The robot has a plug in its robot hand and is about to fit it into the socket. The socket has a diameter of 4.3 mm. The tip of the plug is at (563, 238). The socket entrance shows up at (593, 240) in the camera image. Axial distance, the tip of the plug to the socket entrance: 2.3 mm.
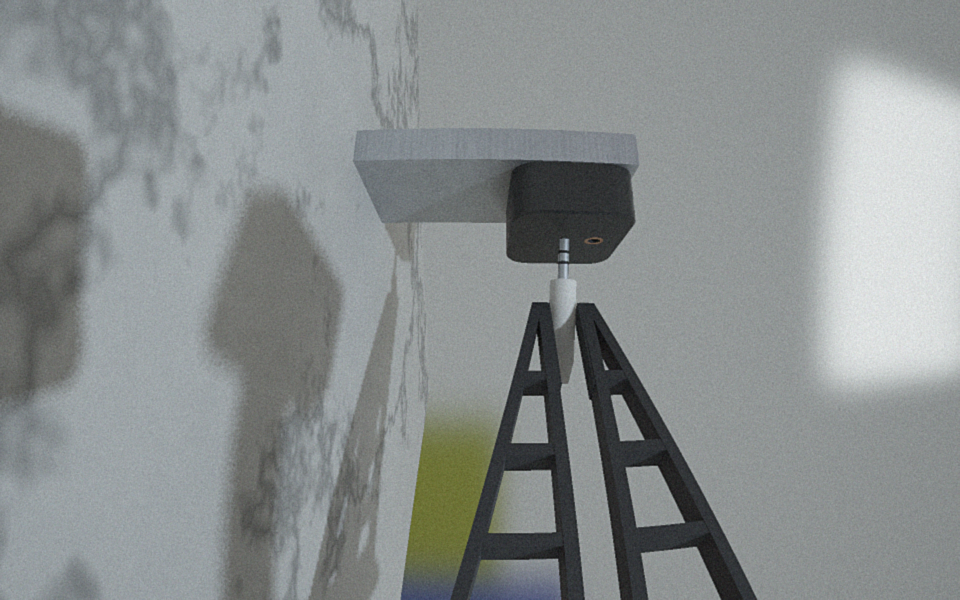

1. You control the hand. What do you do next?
Tilt the plug's tail end 3 degrees right and 4 degrees closer to the camera, pivoting on its leading end. Move the plug 10 mm right and 10 mm farther from the camera. Then push it straight in.
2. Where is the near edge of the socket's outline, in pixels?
(593, 238)
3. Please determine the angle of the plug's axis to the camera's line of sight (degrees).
74 degrees
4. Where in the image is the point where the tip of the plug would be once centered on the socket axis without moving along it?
(594, 247)
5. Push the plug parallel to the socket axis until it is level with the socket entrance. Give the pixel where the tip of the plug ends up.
(563, 231)
